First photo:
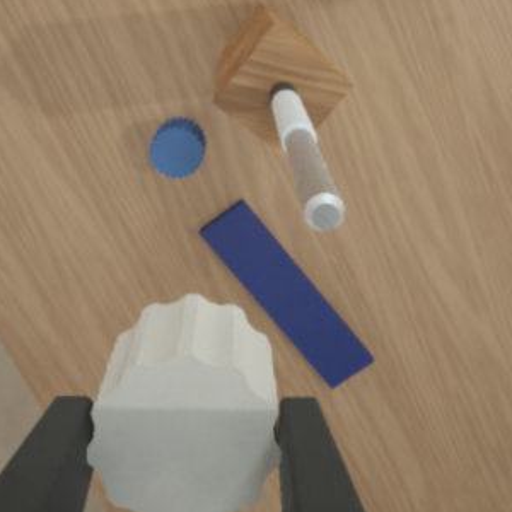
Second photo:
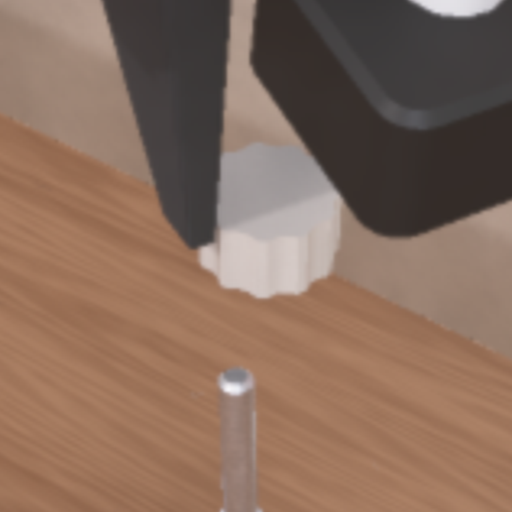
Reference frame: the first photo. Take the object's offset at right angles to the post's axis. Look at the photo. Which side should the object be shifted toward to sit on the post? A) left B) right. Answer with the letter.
B
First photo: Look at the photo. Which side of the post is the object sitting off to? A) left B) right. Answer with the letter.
A
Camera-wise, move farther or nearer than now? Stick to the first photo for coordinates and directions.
Nearer
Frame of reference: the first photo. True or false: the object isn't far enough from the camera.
False
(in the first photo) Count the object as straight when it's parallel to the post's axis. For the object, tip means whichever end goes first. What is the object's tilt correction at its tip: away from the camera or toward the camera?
The tip needs 4° toward the camera.
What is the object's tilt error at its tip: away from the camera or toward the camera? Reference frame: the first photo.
The tip is off by 4° away from the camera.
